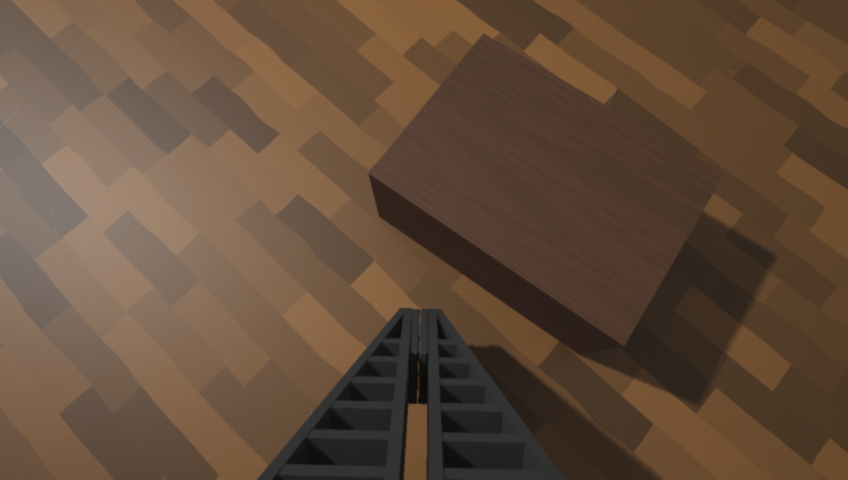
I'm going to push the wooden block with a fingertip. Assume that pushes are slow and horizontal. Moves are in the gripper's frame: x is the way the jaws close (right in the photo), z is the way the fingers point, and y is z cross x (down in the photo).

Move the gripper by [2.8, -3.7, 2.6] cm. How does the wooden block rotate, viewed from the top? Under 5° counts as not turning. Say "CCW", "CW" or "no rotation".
CW

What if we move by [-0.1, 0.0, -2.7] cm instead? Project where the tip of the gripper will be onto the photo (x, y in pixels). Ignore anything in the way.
[411, 389]
